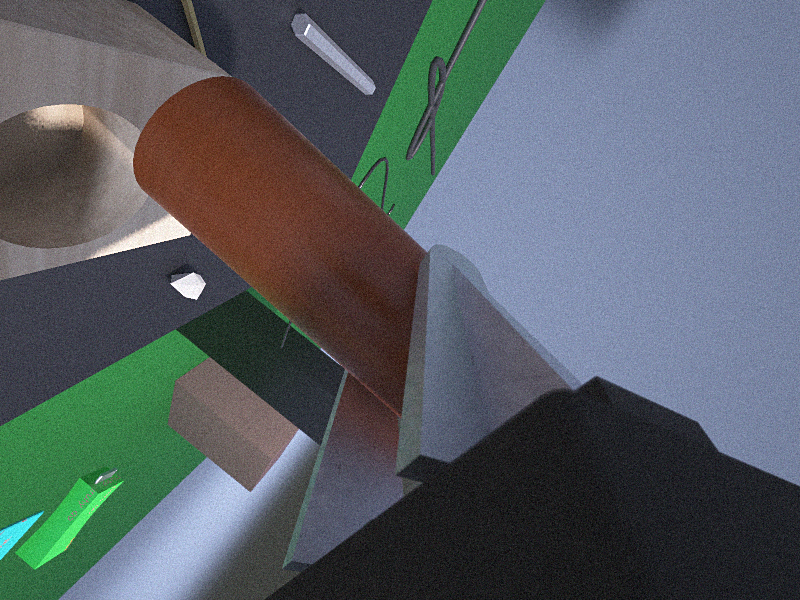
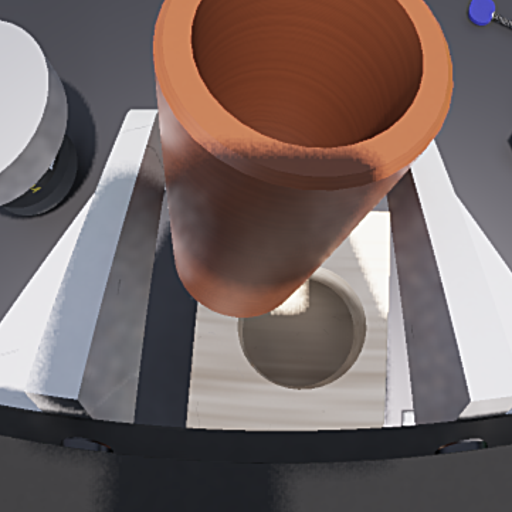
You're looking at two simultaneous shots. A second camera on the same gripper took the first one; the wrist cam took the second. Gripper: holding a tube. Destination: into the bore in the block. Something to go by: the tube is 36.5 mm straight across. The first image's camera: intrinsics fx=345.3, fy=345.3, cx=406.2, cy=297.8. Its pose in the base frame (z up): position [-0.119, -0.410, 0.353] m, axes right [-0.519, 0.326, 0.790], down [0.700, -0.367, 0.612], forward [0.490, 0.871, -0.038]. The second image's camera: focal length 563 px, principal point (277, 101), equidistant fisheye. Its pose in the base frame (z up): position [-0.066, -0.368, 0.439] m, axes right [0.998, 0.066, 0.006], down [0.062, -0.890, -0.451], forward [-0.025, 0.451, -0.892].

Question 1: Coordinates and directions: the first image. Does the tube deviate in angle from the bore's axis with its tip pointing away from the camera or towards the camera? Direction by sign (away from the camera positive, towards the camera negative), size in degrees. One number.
-7
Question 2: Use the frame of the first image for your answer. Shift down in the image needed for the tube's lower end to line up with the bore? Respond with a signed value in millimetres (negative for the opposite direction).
+25.9
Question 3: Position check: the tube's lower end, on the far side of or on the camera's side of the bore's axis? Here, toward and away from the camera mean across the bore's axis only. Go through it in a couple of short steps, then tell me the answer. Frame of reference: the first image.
Tip at (206, 145), bore at (77, 183)
Gap along the axis ≈ 12.9 mm
Pushed straight in, it lands at (166, 114)
Its miss has a component of 11.8 px away from the camera
Scale that way ≈ 3.91 px/mm
Offset = 11.8 / 3.91 = 3.0 mm
Answer: far side
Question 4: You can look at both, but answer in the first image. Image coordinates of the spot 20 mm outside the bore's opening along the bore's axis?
(143, 236)
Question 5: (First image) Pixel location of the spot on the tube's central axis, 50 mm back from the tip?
(355, 281)
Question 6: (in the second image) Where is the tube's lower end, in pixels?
(241, 251)
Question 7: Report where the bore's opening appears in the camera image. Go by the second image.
(302, 326)
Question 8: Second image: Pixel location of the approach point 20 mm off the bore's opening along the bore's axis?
(306, 321)
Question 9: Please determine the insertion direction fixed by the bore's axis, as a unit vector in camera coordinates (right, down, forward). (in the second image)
[-0.01, 0.45, 0.89]
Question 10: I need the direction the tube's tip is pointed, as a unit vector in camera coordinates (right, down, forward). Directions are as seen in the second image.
[-0.14, 0.49, 0.86]
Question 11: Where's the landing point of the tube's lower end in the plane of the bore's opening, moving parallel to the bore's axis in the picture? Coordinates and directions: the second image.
(243, 260)
